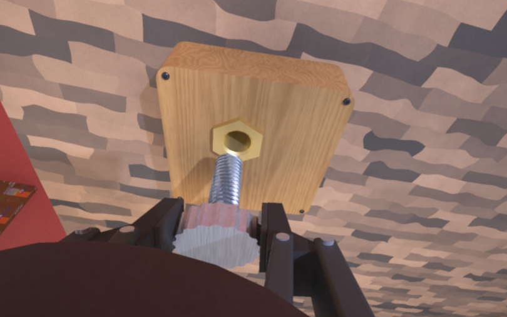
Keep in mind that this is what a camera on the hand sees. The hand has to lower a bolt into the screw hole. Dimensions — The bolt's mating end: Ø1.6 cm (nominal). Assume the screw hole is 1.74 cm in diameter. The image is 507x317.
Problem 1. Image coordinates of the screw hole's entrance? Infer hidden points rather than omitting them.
[237, 143]
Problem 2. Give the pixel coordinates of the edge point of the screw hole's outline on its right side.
[250, 145]
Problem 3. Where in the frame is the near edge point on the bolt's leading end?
[230, 153]
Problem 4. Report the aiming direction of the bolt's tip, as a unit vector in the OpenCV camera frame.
[0.01, -0.70, 0.71]
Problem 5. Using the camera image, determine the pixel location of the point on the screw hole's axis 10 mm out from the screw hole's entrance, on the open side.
[235, 154]
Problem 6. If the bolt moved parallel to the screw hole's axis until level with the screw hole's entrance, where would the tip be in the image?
[232, 144]
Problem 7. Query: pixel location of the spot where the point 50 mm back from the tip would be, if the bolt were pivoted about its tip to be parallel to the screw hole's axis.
[216, 238]
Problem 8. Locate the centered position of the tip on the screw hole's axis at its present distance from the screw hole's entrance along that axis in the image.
[234, 161]
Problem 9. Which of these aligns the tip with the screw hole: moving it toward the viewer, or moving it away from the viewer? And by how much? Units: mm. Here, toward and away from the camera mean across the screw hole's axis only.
Toward, 1.4 mm
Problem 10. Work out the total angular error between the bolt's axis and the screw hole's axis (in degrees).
1 deg
